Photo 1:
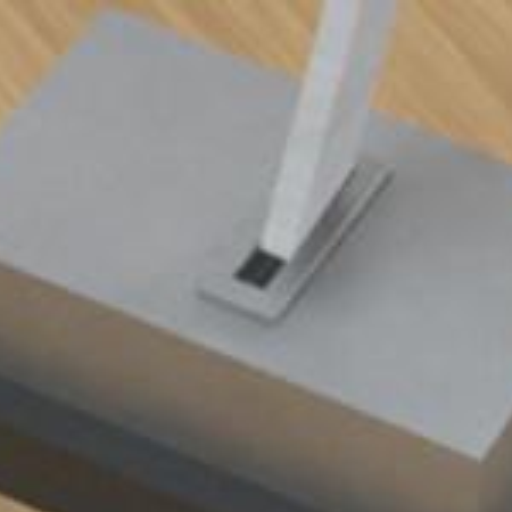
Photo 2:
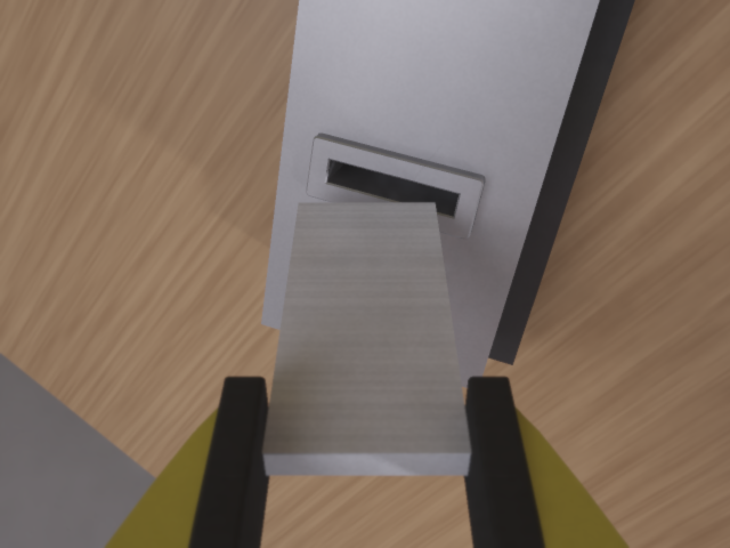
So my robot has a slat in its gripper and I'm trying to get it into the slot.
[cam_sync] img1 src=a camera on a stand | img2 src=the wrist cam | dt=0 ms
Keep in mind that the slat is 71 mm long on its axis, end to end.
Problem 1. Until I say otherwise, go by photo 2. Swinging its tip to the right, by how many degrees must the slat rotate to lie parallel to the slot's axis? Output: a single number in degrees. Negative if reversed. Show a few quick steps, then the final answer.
Tip at [366, 211]
50 mm back along its center line: [366, 366]
If it were straight, that would be at [286, 317]
The difference has a component of 75.3 px to the right
At about 5.64 px/mm, that's 75.3 / 5.64 = 13.4 mm
Its back end leans asin(13.4 / 50) = 16° that way, so its tip points to the left
Final answer: 16

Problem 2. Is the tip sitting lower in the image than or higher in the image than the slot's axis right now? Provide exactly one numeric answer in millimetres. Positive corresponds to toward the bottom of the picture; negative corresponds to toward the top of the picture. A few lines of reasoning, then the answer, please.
Tip at [366, 211], slot at [391, 188]
Gap along the axis ≈ 7.3 mm
Pushed straight in, it lands at [375, 200]
Its miss has a component of 13.8 px toward the bottom of the picture
Scale that way ≈ 4.03 px/mm
Offset = 13.8 / 4.03 = 3.4 mm
Final answer: 3.4

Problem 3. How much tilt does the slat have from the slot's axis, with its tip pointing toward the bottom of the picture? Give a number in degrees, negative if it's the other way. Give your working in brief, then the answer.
Tip at [366, 211]
50 mm back along its center line: [366, 366]
If it were straight, that would be at [286, 317]
The difference has a component of 44.7 px toward the bottom of the picture
At about 5.01 px/mm, that's 44.7 / 5.01 = 8.9 mm
Its back end leans asin(8.9 / 50) = 10° that way, so its tip points toward the top of the picture
Final answer: -10

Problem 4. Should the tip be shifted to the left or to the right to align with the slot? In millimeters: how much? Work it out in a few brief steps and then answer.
Tip at [366, 211], slot at [391, 188]
Gap along the axis ≈ 7.3 mm
Pushed straight in, it lands at [375, 200]
Its miss has a component of 15.7 px to the left
Scale that way ≈ 4.15 px/mm
Offset = 15.7 / 4.15 = 3.8 mm
Final answer: right, 3.8 mm

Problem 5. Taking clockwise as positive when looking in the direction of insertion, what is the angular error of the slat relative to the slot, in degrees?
-9°

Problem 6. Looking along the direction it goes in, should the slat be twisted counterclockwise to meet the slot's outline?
No.
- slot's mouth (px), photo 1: [295, 222]
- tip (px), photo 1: [305, 211]
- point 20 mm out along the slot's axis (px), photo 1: [291, 133]
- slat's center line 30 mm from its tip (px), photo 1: [348, 55]
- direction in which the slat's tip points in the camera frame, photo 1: [-0.29, 0.69, 0.66]
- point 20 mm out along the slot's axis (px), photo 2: [367, 219]
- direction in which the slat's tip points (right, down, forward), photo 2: [0.00, -0.60, 0.80]
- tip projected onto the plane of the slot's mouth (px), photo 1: [307, 242]

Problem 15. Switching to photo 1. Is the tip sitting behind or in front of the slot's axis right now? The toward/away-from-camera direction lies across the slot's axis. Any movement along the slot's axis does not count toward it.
in front

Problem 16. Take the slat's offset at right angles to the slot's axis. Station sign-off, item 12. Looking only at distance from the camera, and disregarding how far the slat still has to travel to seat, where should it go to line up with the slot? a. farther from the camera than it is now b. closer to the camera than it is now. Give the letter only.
a
